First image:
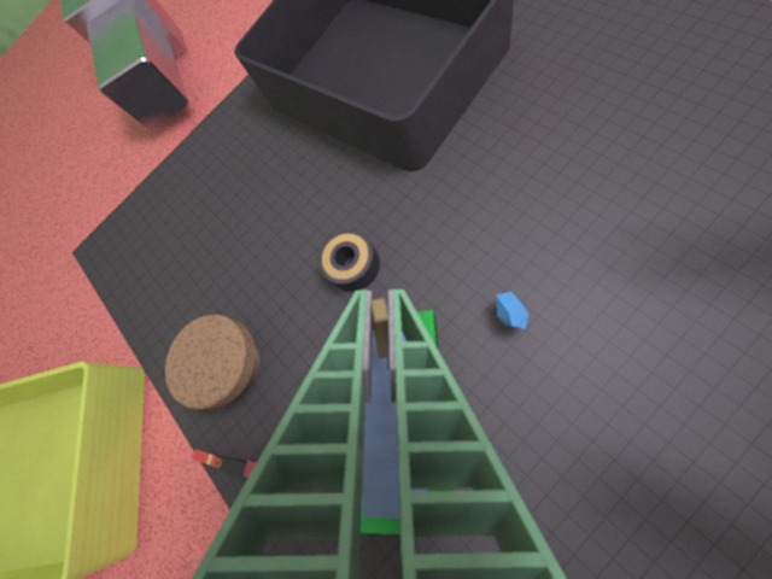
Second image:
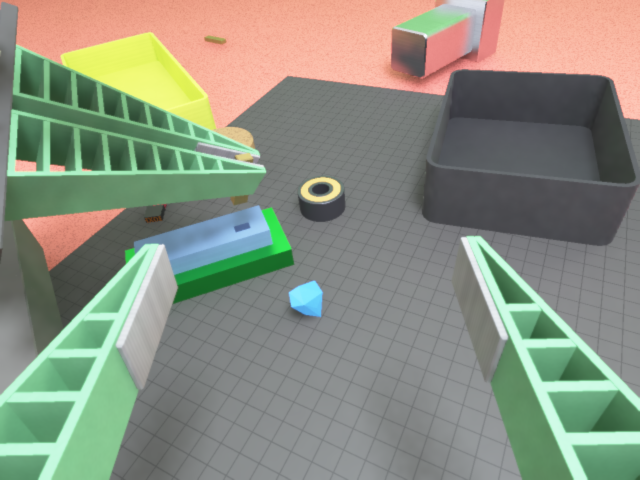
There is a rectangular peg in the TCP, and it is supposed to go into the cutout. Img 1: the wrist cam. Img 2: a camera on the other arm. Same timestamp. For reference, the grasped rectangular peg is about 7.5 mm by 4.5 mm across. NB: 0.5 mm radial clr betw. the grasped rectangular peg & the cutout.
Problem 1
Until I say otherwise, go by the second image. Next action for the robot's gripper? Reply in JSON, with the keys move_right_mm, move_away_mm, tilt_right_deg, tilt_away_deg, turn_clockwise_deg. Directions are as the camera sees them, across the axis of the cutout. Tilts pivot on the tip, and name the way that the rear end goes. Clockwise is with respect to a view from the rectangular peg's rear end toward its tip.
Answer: {"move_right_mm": -1.9, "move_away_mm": -0.1, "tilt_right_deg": -15, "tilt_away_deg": 13, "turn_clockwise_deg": 10}
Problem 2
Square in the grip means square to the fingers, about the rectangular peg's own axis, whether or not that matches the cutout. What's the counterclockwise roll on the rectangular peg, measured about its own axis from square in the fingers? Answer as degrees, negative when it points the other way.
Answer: 10
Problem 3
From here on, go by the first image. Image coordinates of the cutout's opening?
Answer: (393, 359)
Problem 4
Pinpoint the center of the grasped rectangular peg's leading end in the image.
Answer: (382, 349)
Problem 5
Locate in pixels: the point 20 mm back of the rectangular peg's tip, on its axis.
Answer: (380, 325)
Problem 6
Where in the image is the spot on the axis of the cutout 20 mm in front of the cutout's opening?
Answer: (380, 353)
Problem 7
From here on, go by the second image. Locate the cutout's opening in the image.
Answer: (242, 227)
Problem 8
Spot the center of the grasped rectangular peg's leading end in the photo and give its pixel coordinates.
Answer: (238, 201)
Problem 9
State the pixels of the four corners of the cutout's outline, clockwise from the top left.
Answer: (233, 226), (248, 222), (250, 228), (235, 232)
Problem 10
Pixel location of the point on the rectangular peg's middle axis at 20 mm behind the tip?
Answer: (242, 173)
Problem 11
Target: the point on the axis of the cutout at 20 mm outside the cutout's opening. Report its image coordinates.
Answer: (234, 198)
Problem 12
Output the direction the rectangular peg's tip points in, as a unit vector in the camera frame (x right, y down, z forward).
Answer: [-0.22, 0.62, 0.76]
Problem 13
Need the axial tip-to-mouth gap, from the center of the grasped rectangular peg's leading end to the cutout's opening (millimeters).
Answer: 17.1
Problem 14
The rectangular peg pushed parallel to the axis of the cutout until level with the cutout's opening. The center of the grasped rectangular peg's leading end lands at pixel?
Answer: (245, 226)
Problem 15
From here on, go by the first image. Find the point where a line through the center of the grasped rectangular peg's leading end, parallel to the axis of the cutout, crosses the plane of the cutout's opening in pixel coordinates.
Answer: (393, 354)
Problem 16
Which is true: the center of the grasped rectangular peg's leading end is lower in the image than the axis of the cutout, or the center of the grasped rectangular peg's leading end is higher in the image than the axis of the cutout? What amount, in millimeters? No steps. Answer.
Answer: 1.9 mm higher
